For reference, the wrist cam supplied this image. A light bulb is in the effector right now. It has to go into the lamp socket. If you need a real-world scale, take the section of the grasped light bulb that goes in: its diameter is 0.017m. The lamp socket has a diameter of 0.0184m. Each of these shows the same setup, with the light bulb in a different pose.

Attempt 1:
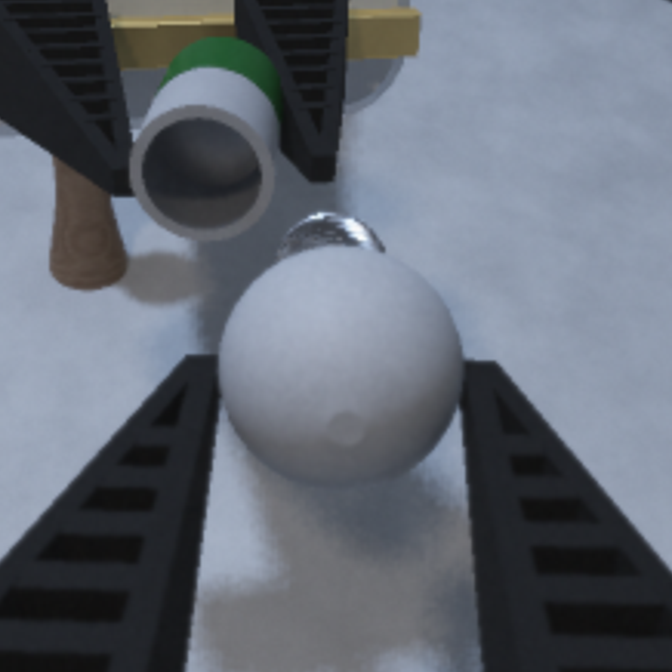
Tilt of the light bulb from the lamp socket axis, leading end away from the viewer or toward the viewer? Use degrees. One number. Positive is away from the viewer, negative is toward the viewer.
8
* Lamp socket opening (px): [201, 175]
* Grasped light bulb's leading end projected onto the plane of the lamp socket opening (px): [330, 232]
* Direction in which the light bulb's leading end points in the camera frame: [-0.02, -0.43, 0.90]
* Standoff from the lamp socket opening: 10.6 mm

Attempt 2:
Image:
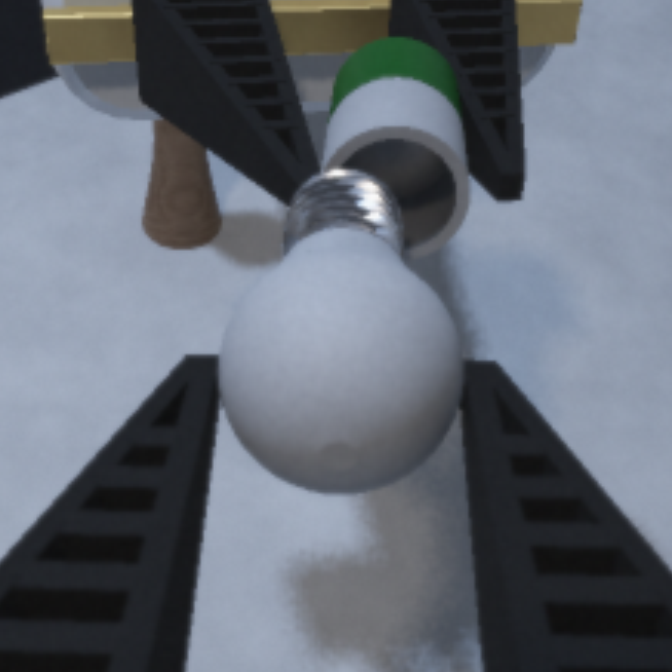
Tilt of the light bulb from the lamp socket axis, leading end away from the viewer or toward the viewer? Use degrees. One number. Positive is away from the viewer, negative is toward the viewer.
-1
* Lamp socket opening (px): [394, 197]
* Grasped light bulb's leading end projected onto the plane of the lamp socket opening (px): [345, 204]
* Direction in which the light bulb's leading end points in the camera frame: [0.03, -0.62, 0.78]
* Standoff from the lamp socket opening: 4.2 mm

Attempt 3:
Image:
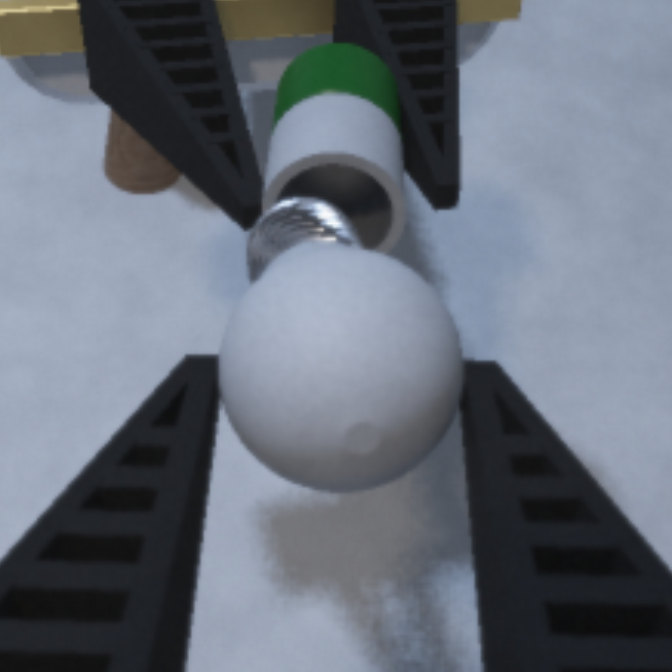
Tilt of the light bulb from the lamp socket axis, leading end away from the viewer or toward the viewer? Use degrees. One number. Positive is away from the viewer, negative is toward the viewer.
13
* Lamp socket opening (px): [333, 215]
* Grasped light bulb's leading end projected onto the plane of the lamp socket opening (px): [304, 214]
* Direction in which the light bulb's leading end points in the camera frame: [-0.14, -0.50, 0.85]
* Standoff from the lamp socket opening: 8.8 mm

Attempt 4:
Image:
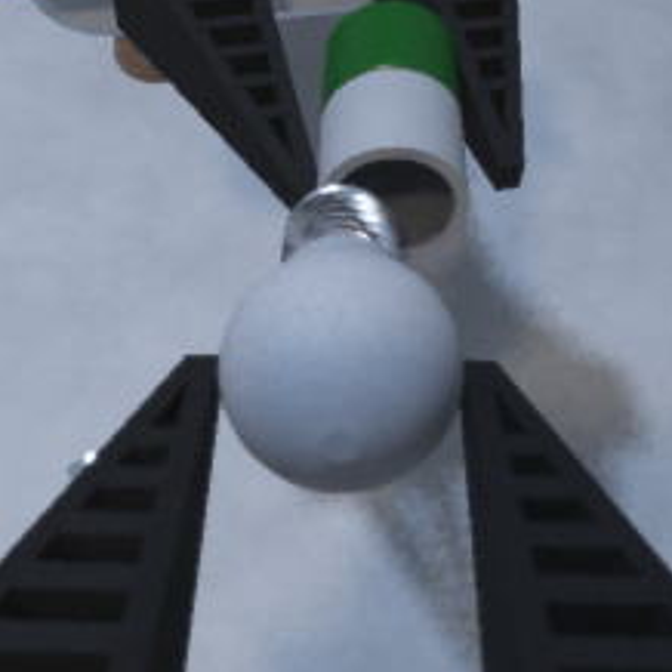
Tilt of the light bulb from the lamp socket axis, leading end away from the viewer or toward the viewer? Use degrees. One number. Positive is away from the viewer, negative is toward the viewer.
18
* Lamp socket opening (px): [392, 207]
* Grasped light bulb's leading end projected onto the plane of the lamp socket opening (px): [341, 219]
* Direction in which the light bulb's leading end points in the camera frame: [0.02, -0.56, 0.83]
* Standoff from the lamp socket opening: 3.2 mm

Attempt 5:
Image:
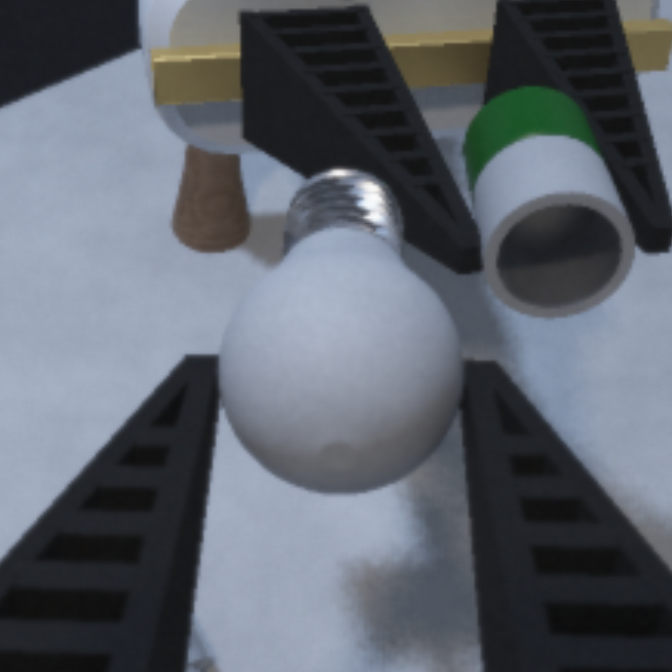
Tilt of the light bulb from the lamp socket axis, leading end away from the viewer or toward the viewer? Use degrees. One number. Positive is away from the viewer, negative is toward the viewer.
0
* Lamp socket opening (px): [558, 258]
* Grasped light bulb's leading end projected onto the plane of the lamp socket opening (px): [343, 216]
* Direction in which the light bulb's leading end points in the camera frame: [0.03, -0.62, 0.78]
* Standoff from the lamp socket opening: 0.6 mm

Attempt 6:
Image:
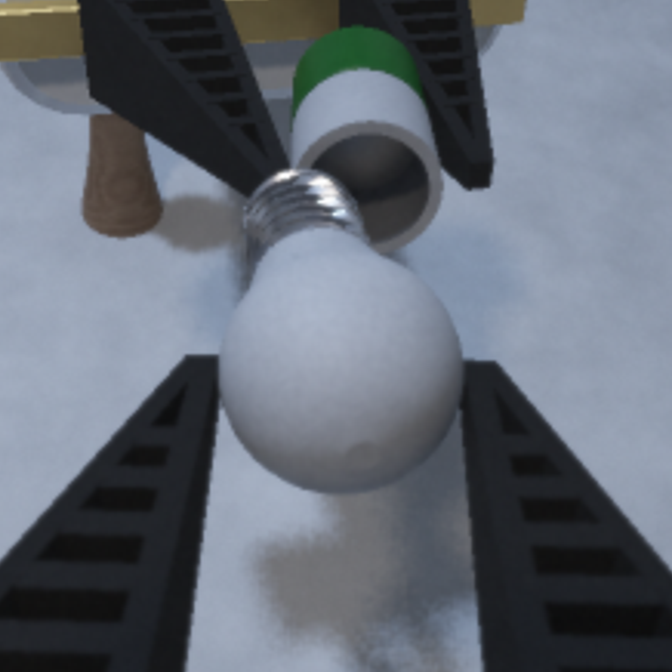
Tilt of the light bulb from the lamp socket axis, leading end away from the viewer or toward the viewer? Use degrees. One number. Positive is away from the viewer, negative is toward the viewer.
-1
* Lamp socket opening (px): [367, 191]
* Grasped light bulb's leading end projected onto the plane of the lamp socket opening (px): [299, 204]
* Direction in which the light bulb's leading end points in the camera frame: [-0.15, -0.62, 0.77]
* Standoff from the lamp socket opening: 3.9 mm

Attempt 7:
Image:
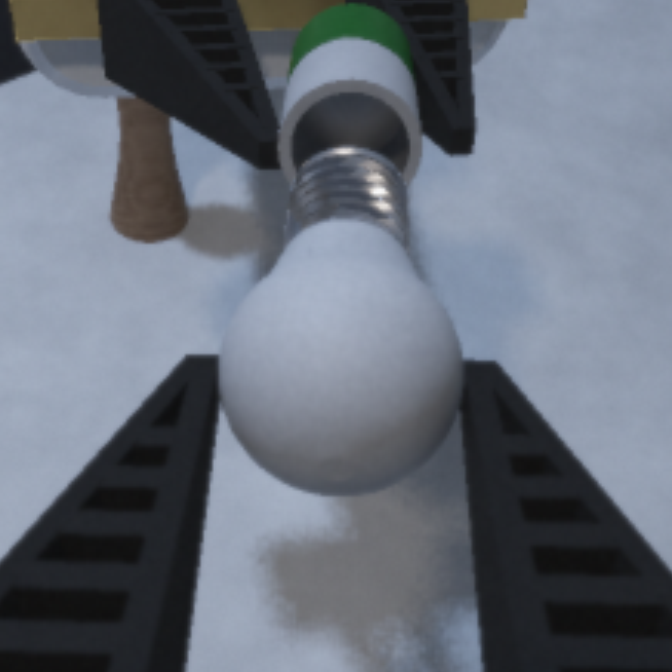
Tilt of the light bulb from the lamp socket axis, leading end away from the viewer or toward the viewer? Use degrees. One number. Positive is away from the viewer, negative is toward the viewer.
-9
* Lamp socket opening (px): [350, 149]
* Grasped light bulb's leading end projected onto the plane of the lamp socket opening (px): [349, 149]
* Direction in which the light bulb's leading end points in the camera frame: [0.05, -0.71, 0.70]
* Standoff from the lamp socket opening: 14.9 mm

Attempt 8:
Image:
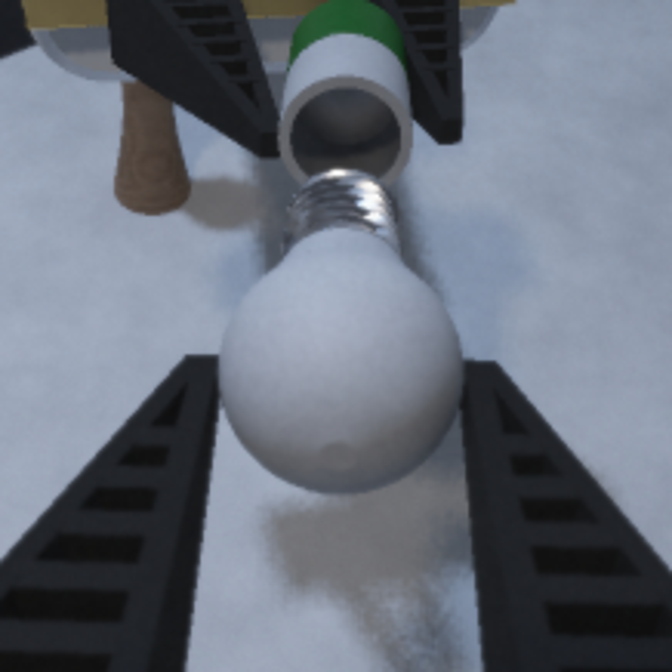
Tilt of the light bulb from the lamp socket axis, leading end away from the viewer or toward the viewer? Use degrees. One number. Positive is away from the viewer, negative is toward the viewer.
0
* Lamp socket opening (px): [345, 140]
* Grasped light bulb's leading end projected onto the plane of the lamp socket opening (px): [345, 140]
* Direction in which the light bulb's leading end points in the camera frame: [0.03, -0.62, 0.78]
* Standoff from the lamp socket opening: 25.1 mm
